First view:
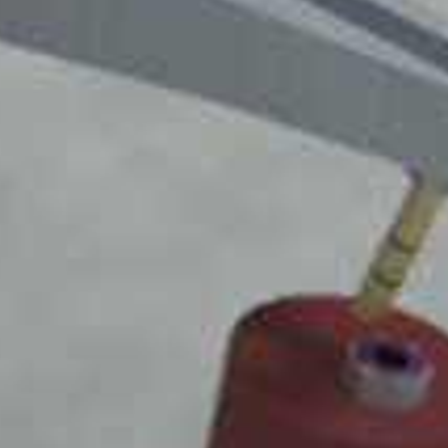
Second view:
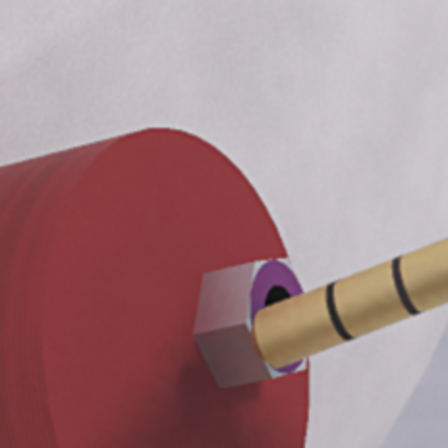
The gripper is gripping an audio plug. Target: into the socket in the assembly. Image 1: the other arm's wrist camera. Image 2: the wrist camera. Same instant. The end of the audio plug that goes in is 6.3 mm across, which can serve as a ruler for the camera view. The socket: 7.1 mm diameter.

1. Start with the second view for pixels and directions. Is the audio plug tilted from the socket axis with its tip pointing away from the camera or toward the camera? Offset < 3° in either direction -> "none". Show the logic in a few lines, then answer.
If it were straight, the audio plug would be seen about 59° from end-on
It's seen about 66° from end-on
Its back end leans 66 - 59 = 7° away from the camera, so its tip points toward the camera
Answer: Toward
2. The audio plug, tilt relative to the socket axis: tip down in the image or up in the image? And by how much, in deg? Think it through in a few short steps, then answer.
Tip at (261, 342)
20 mm back along its center line: (435, 274)
If it were straight, that would be at (435, 305)
The difference has a component of 29.6 px up in the image
At about 9.91 px/mm, that's 29.6 / 9.91 = 3.0 mm
Its back end leans asin(3.0 / 20) = 9° that way, so its tip points down in the image
Answer: 9° down
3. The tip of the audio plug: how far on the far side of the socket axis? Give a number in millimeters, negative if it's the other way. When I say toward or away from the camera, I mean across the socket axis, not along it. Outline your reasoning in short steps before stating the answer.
The second view: tip at (261, 342), socket at (280, 316)
The first view: tip at (365, 315), socket at (391, 358)
Let g be the gap along the axis, d the offset away from the second view's camera, and s the offset downward in the second view
s ≈ 2.3 mm
In the second view it looks -2.3 mm out along the axis: 0.87 g + 0.5 d = -2.3
In the first view it looks 6.0 mm out along the axis: 0.86 g - 0.45 d - 0.23 s = 6.0
Solving: g = 2.7 mm, d = -9.3 mm
Answer: -9.3
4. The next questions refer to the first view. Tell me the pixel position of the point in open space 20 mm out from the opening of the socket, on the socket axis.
(417, 258)
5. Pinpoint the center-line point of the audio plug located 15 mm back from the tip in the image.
(399, 248)
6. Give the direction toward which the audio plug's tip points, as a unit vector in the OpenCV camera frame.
[-0.45, 0.70, 0.55]
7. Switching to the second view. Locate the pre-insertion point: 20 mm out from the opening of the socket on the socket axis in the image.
(442, 280)
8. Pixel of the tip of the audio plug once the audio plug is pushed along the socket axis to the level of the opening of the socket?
(239, 346)
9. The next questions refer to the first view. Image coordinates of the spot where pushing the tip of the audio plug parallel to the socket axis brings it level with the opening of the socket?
(362, 328)
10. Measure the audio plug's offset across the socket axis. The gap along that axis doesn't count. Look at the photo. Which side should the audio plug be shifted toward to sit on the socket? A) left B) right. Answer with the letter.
B
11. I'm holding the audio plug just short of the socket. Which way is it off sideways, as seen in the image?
Left.
